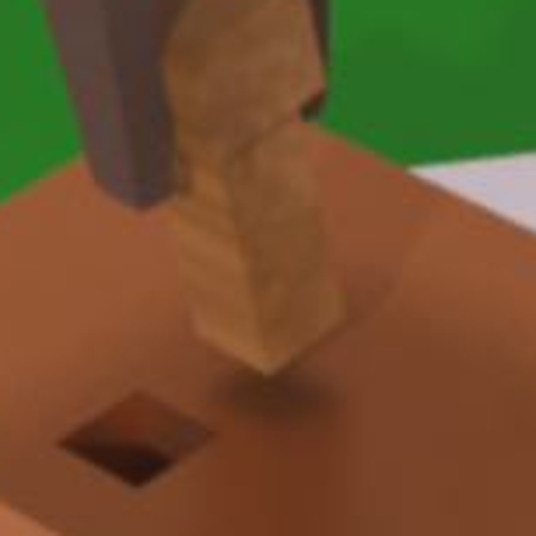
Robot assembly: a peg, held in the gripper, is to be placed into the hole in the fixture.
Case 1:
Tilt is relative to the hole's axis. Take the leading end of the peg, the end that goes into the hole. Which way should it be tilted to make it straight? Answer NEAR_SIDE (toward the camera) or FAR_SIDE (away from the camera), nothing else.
NEAR_SIDE
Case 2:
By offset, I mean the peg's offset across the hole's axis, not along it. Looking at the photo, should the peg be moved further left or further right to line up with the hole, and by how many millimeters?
Further left, 12.4 mm
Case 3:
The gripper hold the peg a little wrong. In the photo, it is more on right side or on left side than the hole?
Right side
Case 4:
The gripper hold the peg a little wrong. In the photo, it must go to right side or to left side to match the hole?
Left side
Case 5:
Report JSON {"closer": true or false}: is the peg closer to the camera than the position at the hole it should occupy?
{"closer": false}
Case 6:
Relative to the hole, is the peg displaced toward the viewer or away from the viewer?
Away from the viewer
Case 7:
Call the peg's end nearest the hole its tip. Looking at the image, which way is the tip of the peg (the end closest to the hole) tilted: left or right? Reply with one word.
right
